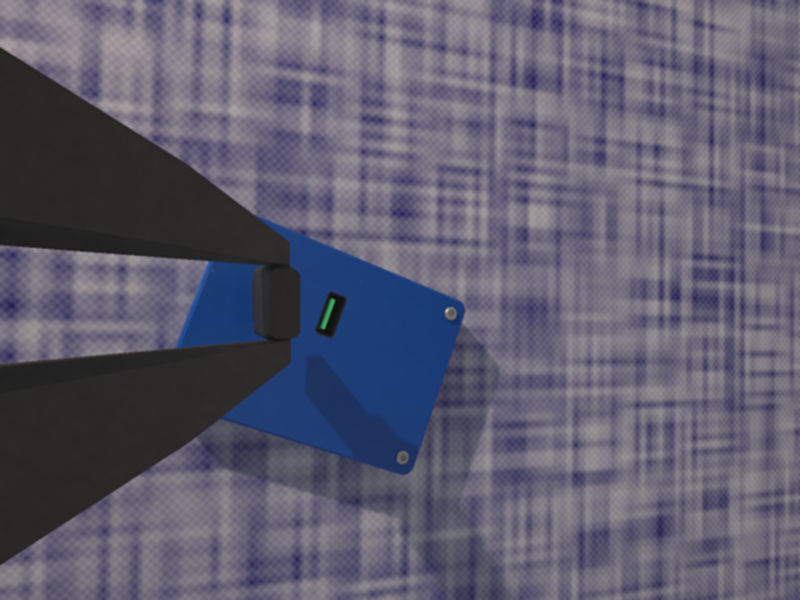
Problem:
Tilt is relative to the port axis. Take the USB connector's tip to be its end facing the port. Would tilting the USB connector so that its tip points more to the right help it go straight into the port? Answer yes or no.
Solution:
yes

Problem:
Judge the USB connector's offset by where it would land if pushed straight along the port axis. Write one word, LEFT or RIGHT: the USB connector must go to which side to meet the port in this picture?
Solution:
RIGHT

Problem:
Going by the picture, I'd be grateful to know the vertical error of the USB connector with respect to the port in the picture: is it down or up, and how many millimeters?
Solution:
Up, 4 mm

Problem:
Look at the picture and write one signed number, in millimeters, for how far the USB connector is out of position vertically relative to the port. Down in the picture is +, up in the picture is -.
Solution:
-4 mm

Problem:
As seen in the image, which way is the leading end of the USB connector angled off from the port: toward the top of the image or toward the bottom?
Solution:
top

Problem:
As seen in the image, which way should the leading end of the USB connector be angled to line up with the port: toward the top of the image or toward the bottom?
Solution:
bottom

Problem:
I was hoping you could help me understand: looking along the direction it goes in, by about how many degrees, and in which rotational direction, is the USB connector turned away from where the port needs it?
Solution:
21.3° counterclockwise

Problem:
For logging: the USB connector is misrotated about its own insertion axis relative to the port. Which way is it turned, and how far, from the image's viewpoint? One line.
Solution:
counterclockwise 21.3 degrees
